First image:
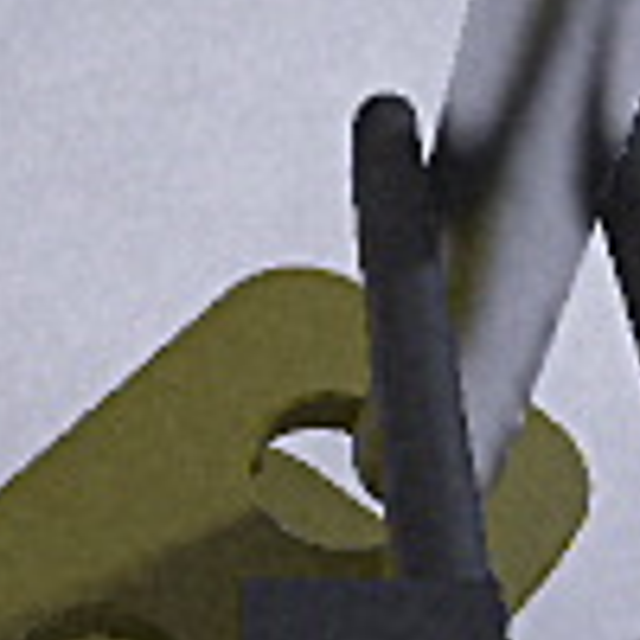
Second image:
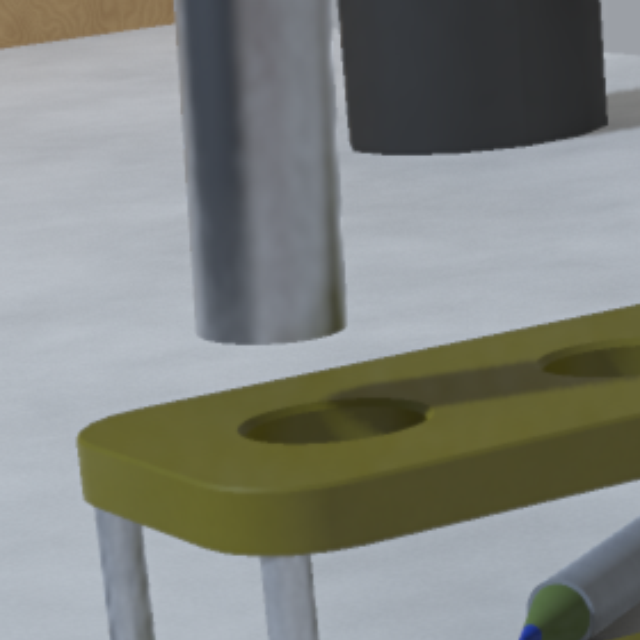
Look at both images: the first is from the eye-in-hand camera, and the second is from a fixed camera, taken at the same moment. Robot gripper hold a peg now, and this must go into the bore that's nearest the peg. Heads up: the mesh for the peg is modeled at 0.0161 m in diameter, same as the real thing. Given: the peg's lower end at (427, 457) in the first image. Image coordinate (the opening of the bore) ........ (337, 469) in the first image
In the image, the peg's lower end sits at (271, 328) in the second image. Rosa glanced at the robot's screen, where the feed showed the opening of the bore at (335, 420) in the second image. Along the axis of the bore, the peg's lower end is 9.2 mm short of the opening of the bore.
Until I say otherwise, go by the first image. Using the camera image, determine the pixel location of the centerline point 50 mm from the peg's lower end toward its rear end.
(524, 154)
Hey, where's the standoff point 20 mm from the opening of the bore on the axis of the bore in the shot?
(374, 368)
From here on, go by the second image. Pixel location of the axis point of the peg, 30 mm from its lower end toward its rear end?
(254, 41)
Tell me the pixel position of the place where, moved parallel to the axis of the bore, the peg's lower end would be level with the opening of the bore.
(280, 413)
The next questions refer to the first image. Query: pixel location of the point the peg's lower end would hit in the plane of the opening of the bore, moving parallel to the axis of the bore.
(408, 501)
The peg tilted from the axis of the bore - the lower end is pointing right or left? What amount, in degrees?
Right, 3°
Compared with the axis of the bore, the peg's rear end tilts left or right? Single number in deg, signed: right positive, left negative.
-3
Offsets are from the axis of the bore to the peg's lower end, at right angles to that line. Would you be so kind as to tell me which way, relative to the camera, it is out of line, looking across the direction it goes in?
Toward the camera
